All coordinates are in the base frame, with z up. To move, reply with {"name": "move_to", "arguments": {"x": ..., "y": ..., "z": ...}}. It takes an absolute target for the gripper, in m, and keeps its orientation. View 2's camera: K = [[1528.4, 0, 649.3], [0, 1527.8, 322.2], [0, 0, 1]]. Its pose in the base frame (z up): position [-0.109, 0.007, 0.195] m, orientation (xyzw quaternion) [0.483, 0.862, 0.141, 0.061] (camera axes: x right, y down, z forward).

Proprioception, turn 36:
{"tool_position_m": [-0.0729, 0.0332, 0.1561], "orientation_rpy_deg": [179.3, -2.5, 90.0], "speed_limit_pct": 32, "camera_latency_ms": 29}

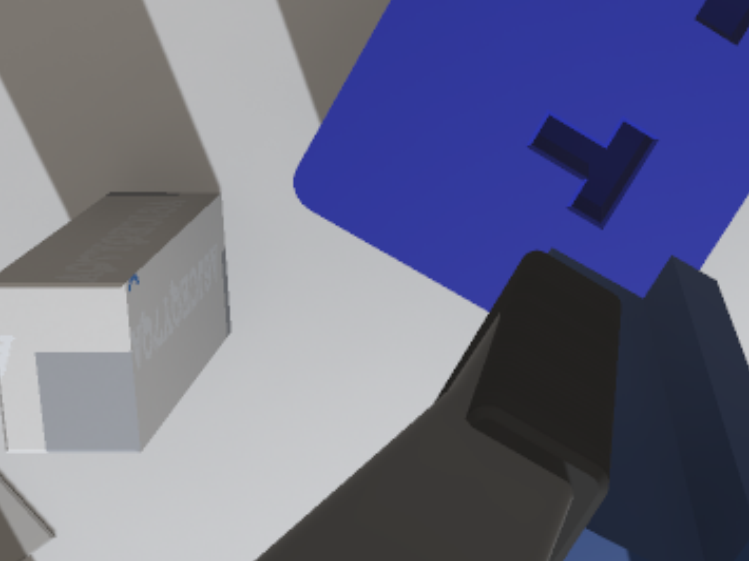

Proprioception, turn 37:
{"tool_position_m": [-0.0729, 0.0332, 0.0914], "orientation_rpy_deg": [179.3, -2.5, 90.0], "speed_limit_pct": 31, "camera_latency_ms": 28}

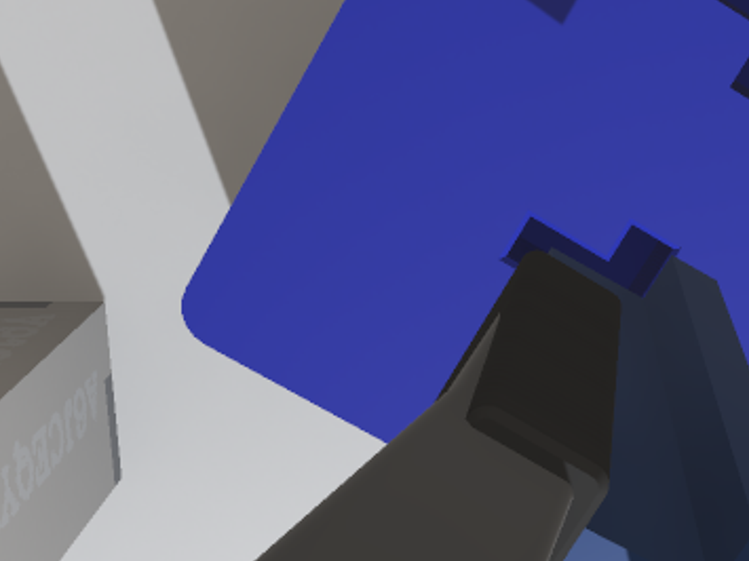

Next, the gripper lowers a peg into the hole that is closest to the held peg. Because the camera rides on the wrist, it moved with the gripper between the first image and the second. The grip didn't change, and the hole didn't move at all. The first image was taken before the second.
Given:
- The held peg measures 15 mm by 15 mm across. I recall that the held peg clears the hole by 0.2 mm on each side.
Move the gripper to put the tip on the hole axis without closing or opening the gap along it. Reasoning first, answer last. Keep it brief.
Now at [-0.0729, 0.0332, 0.0914]
Move by [0.0049, -0.0007, 0.0000]
x: -0.0729 + 0.0049 = -0.0680
y: 0.0332 - 0.0007 = 0.0325
z: 0.0914 + 0.0000 = 0.0914
=> {"name": "move_to", "arguments": {"x": -0.0680, "y": 0.0325, "z": 0.0914}}
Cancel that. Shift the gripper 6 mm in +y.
{"name": "move_to", "arguments": {"x": -0.0729, "y": 0.0392, "z": 0.0914}}
